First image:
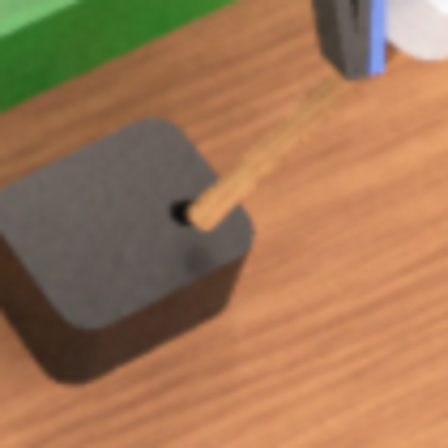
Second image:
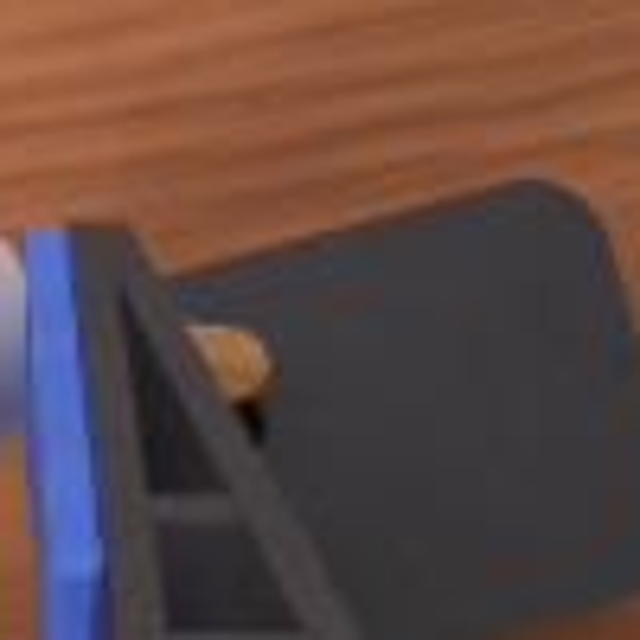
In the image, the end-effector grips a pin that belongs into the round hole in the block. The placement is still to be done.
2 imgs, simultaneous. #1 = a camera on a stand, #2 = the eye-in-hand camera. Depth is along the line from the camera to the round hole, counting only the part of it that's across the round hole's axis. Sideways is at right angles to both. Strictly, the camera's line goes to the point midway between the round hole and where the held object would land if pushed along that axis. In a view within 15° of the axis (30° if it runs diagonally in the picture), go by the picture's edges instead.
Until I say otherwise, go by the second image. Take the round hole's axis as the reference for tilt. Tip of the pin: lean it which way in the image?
Left
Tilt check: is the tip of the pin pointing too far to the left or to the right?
right
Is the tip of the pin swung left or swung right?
It's swung right.
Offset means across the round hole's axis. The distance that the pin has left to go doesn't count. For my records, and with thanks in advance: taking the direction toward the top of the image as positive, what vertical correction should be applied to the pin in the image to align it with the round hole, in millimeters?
-3.8 mm
